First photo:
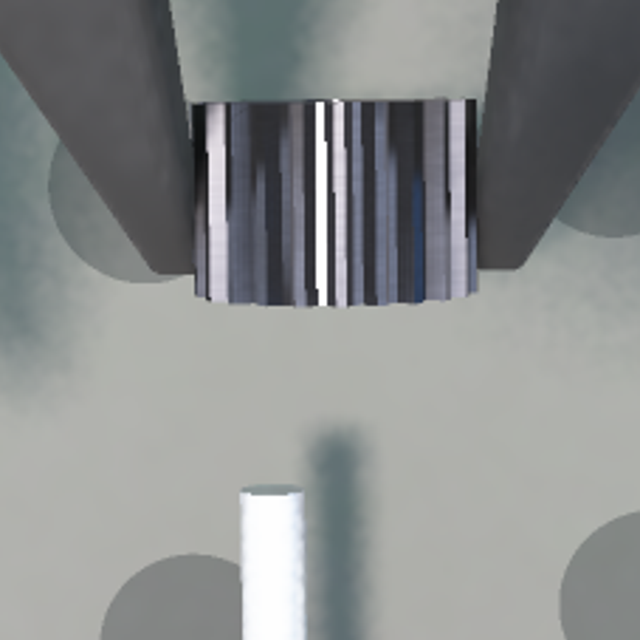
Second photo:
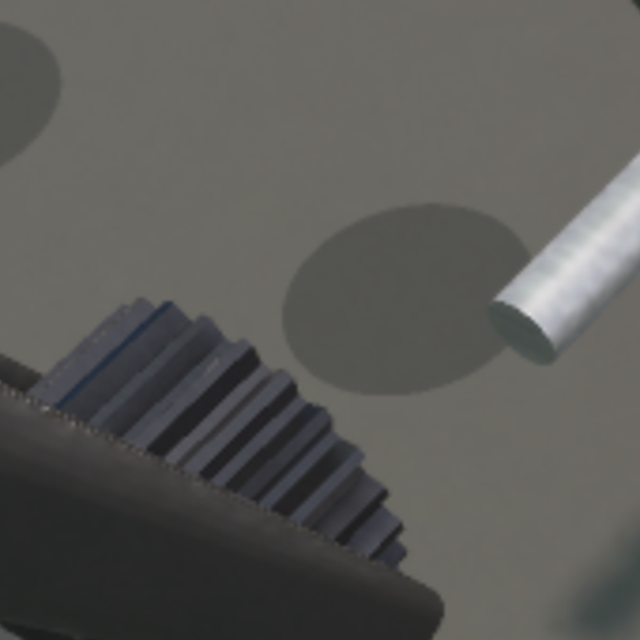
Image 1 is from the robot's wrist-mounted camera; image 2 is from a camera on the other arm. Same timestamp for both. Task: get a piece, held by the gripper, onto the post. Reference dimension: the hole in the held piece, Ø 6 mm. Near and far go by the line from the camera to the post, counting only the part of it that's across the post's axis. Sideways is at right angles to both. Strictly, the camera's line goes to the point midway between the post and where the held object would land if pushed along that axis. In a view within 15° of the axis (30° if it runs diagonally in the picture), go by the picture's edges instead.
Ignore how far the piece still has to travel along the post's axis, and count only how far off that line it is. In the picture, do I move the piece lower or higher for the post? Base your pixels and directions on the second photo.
Move it lower in the picture.
